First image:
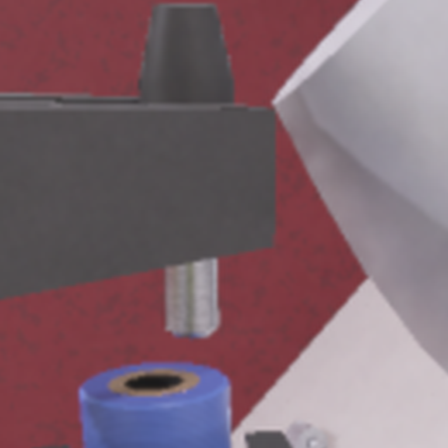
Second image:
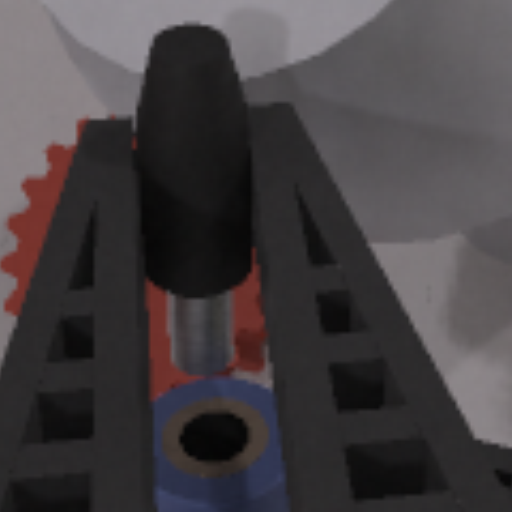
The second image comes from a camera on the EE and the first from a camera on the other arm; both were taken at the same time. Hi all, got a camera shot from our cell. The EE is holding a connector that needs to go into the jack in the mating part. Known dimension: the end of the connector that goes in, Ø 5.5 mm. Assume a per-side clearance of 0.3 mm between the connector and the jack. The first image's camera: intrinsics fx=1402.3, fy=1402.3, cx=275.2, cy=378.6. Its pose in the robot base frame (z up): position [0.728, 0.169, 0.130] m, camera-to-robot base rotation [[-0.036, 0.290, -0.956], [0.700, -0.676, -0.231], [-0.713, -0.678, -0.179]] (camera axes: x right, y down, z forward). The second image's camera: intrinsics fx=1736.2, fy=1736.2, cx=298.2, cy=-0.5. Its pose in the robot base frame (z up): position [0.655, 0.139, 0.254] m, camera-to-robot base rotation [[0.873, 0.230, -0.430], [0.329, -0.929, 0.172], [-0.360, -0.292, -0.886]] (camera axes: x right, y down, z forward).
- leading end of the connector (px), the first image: [191, 333]
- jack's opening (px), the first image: [154, 382]
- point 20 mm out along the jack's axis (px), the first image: [140, 186]
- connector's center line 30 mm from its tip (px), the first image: [185, 32]
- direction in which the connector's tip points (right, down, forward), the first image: [0.00, 0.95, 0.31]
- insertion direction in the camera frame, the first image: [0.04, 0.96, 0.29]
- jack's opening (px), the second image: [215, 436]
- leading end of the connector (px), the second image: [202, 361]
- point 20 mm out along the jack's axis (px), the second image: [199, 258]
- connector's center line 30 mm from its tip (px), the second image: [190, 72]
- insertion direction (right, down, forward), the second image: [0.04, 0.85, 0.53]
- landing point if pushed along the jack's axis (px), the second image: [205, 396]
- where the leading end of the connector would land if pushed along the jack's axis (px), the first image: [193, 372]
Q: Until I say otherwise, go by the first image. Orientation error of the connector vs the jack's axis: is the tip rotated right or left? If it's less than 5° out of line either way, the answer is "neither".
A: neither
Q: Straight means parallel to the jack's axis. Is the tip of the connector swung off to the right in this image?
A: No.
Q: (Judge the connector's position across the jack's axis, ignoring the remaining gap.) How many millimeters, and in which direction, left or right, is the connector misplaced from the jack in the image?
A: 4.1 mm, right
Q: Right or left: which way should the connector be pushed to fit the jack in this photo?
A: It should be pushed to the left.
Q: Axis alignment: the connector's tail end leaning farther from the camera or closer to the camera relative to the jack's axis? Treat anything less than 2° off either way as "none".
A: none
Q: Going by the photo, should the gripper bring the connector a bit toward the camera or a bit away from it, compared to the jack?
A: A bit toward the camera, 2.8 mm.
